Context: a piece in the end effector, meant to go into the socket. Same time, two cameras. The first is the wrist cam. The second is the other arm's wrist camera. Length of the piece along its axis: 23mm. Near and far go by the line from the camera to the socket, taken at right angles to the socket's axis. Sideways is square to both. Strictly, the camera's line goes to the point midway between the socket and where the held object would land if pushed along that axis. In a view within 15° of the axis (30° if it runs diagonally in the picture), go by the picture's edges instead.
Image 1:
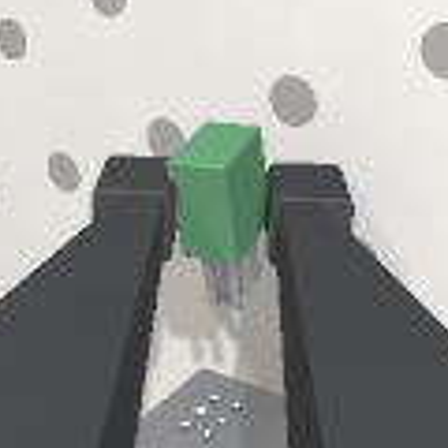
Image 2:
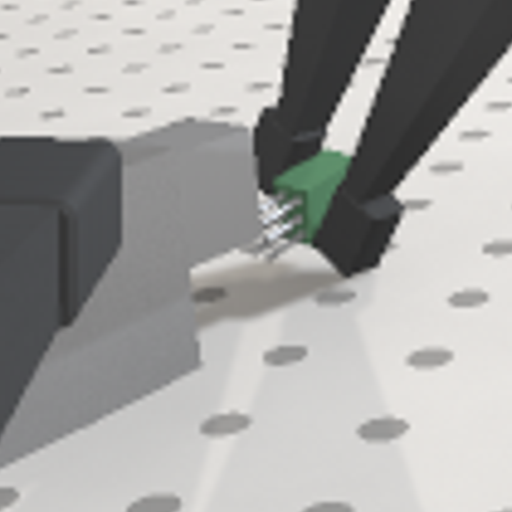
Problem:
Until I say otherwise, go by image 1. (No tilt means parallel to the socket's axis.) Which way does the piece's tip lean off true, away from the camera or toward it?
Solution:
Away
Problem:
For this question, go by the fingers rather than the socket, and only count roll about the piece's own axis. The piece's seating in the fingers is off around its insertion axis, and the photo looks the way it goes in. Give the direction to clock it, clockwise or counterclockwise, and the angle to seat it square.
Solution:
counterclockwise, 23°
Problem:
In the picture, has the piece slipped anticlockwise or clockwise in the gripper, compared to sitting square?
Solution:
clockwise
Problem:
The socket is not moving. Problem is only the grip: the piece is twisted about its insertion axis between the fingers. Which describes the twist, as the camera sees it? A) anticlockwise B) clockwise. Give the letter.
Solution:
B
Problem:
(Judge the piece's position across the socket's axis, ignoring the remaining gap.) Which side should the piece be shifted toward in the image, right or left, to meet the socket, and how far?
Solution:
Left, 3.8 mm
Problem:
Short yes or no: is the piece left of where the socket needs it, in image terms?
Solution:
No
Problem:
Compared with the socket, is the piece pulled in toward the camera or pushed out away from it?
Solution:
Pushed out
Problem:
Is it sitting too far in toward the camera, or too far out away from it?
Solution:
Too far out away from it
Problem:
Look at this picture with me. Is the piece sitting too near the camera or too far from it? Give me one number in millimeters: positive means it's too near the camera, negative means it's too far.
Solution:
-15.4 mm
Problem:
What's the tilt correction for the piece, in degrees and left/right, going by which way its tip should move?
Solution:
6° left
